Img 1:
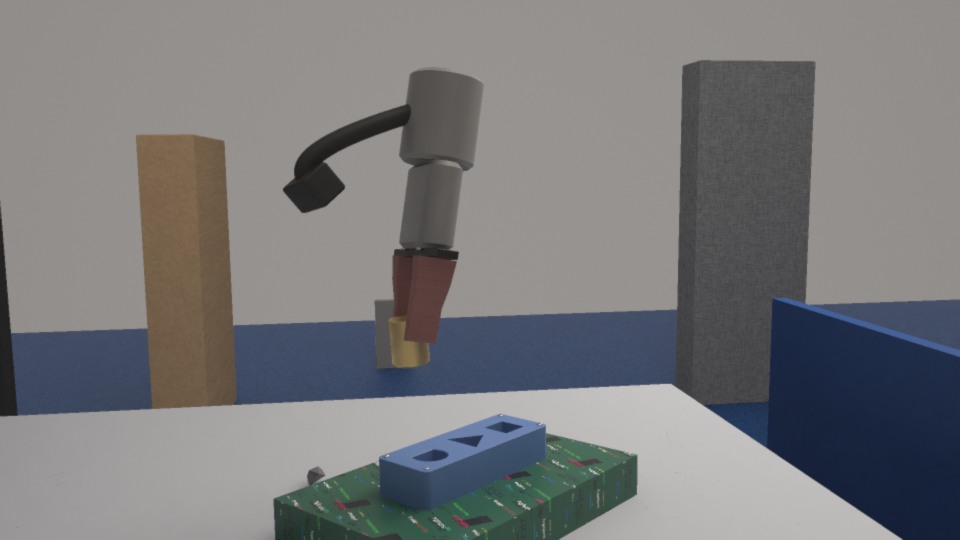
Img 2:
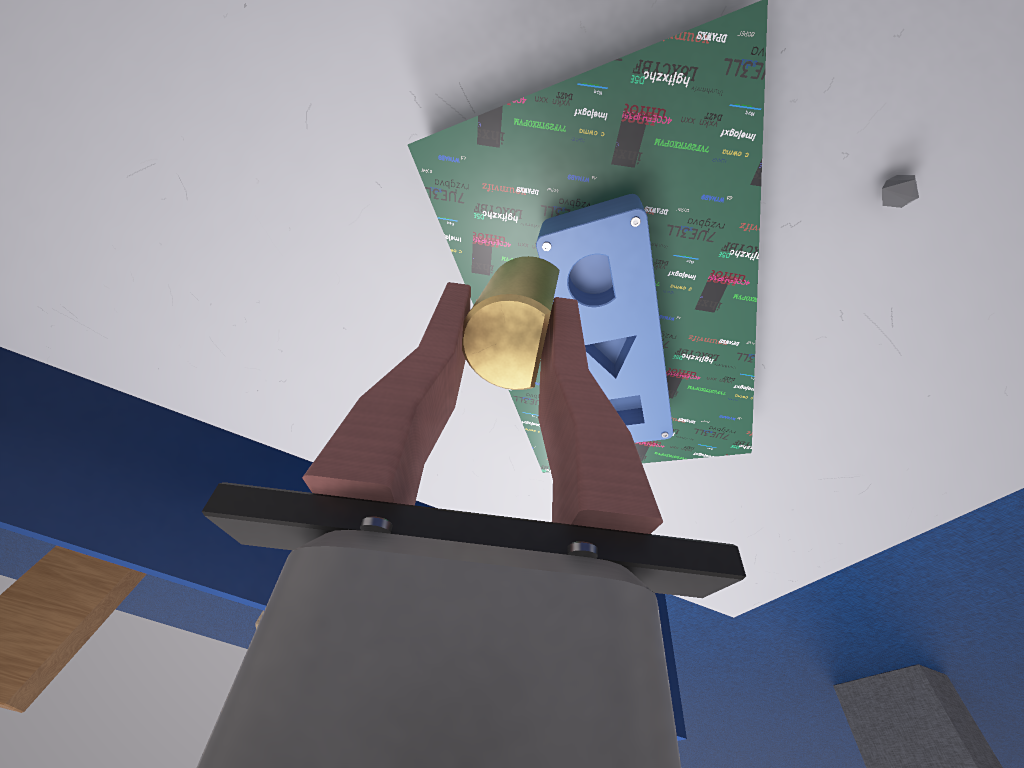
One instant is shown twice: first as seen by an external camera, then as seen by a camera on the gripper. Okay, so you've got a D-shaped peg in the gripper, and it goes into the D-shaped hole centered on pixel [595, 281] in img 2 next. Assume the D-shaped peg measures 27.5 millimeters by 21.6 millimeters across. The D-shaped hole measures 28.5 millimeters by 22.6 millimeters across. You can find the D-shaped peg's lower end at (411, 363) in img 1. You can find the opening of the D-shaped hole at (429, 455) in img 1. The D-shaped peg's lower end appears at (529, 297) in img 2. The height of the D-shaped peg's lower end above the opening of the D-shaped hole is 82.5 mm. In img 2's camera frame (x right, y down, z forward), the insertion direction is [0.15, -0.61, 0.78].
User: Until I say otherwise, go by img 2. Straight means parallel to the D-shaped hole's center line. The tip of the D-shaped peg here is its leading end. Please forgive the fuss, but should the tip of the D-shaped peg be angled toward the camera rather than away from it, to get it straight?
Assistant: Yes
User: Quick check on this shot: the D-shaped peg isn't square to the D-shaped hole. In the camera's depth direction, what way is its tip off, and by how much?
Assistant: Away from the camera, 4°
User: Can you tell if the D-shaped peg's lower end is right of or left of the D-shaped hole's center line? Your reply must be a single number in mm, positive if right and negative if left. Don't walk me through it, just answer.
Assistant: -25.8
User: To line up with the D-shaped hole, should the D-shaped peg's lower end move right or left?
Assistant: right
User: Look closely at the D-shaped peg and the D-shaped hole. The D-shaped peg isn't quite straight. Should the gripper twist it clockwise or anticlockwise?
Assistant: anticlockwise
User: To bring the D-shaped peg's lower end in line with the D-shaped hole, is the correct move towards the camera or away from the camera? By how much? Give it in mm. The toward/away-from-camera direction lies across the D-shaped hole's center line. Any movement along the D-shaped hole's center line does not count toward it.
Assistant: 28.3 mm away
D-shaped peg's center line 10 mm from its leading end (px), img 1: (410, 350)
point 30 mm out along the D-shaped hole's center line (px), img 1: (429, 418)
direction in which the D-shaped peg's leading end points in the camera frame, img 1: [0.06, 0.98, 0.19]
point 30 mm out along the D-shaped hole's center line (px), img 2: (596, 307)
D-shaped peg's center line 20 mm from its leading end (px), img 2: (520, 323)
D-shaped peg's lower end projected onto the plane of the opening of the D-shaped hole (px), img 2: (548, 224)
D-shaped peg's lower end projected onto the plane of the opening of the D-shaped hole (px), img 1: (413, 471)
